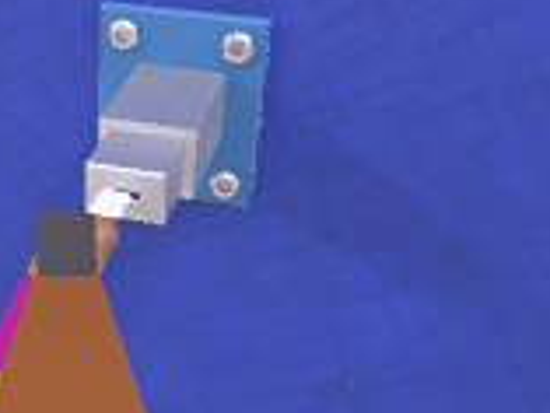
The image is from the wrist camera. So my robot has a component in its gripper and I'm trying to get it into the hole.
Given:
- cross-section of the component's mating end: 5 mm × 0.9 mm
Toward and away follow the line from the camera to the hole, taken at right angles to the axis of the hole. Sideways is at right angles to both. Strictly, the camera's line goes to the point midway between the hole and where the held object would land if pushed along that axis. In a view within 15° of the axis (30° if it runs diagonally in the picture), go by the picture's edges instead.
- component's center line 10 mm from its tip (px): (99, 221)
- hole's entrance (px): (124, 195)
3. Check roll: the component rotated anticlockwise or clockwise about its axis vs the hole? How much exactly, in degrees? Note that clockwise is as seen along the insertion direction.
Hard to tell from this view: somewhere between 14.0° clockwise and 18.0° anticlockwise. I'd look again from closer, or from another side.
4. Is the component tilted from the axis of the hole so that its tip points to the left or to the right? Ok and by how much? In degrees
0.7° right
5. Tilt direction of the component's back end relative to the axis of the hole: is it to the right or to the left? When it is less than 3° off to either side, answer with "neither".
neither
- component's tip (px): (116, 193)
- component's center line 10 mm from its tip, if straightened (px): (99, 222)
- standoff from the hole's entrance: 0.2 mm
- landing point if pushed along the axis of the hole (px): (117, 193)
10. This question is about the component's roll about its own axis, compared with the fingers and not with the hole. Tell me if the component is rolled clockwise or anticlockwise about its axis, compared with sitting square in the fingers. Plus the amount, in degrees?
Hard to tell from this view: probably between 29.0° clockwise and 4.0° anticlockwise. A closer look or another angle would help.
